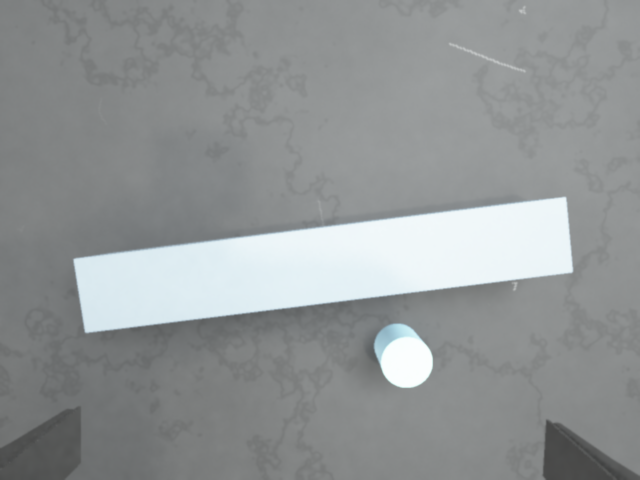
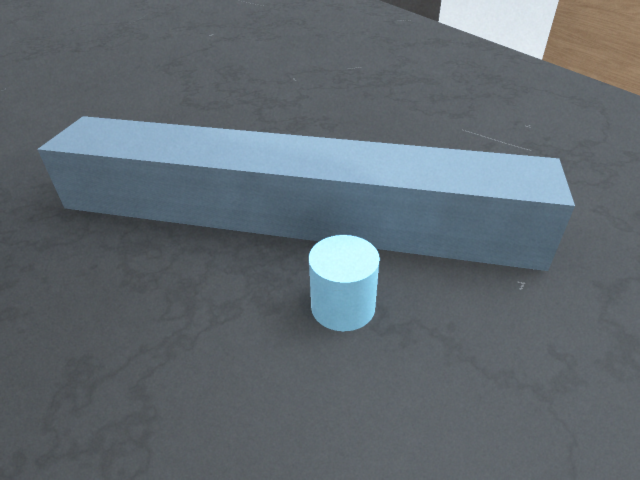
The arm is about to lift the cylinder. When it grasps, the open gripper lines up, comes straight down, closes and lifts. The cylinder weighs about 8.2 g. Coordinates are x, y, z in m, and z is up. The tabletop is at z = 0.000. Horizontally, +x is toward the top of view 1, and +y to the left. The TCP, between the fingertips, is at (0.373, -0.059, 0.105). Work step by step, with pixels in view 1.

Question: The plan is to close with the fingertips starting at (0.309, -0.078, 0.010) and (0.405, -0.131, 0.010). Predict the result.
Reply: Open fingertips: (355, 460) and (469, 262)
Their height above the table: 0.010 m
Way in: a finger hits the plastic bar at (501, 273).
Answer: A finger hits the plastic bar on the way in.
